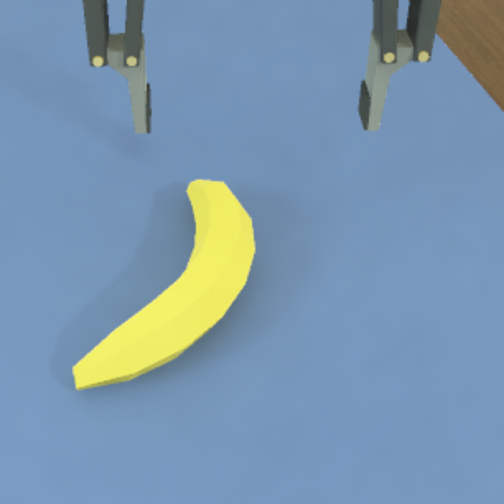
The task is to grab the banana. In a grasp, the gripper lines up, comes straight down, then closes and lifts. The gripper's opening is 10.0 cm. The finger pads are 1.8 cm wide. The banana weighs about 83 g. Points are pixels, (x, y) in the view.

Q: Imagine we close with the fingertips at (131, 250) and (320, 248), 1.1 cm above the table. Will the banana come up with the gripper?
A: Yes.
